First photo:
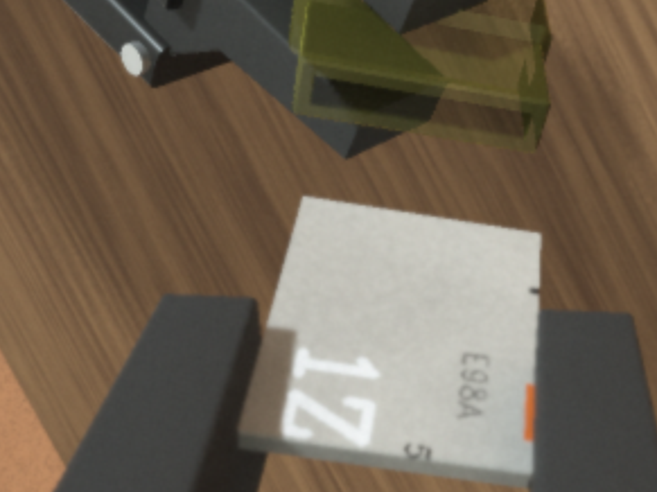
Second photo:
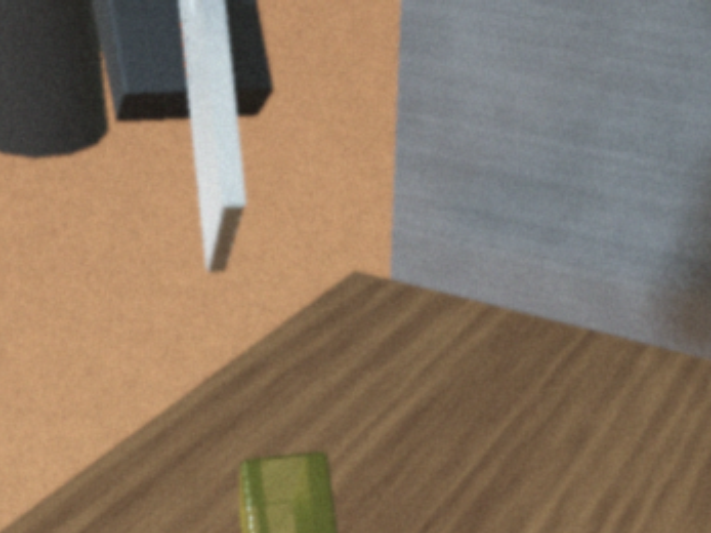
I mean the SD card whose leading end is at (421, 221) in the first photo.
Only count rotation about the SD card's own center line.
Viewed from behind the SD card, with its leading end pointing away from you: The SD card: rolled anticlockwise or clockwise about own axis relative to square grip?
Clockwise
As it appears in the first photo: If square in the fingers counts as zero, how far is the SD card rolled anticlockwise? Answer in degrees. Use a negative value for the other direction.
-8
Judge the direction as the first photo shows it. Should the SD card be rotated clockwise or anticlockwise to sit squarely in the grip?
Anticlockwise
